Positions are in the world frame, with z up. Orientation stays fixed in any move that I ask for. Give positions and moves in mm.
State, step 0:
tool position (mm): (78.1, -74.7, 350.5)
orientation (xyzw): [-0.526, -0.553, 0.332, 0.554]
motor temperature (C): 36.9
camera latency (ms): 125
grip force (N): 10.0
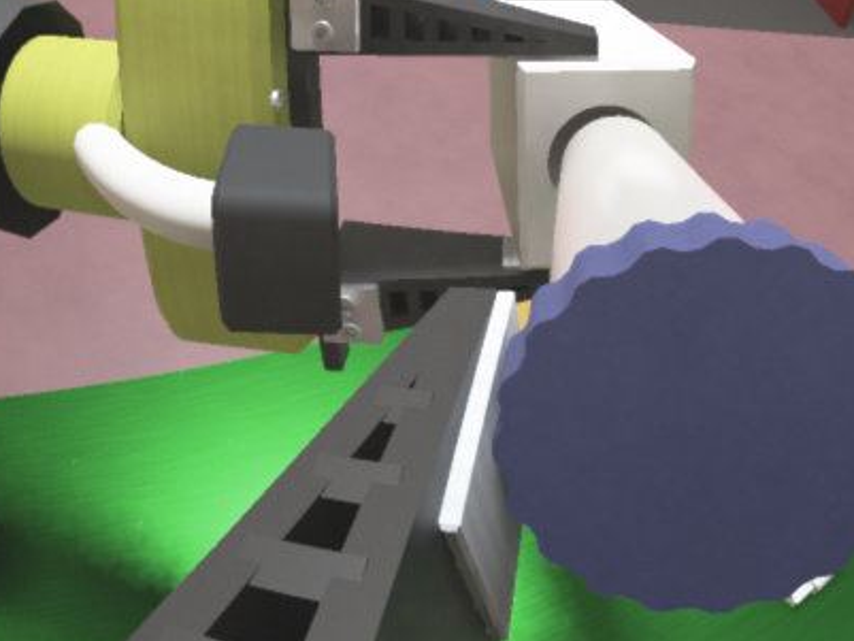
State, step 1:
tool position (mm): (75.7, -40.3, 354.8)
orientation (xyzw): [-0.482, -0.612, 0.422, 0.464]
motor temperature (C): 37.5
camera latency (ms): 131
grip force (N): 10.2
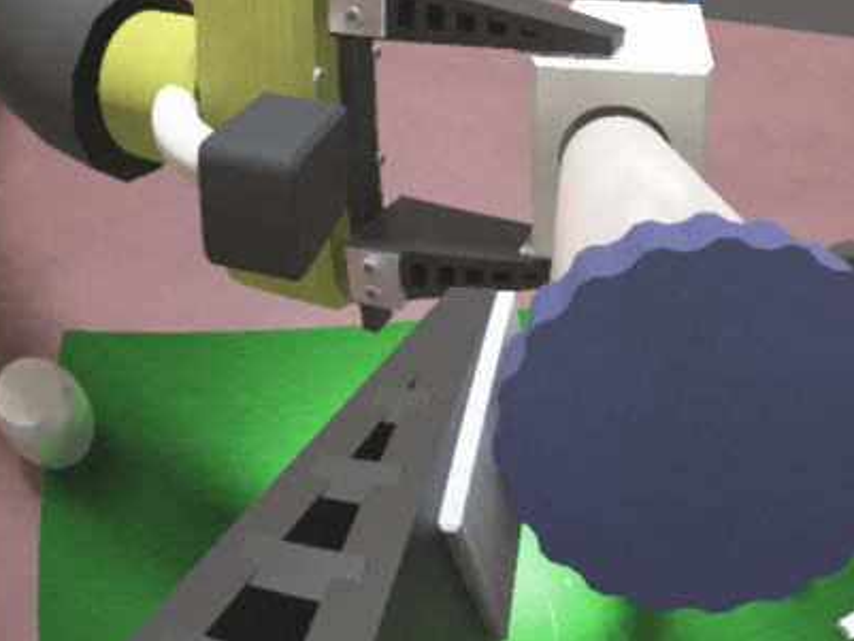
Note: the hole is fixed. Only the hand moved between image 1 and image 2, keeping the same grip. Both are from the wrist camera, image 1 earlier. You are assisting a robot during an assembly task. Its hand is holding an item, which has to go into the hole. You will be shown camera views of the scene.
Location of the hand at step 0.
(78.1, -74.7, 350.5)
